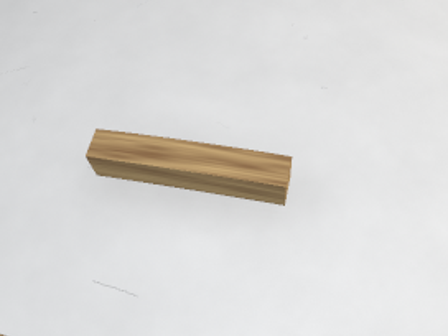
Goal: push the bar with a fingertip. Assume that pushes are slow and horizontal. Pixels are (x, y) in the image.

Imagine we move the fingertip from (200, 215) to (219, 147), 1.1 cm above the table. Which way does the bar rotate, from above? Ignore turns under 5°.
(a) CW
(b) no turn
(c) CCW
c
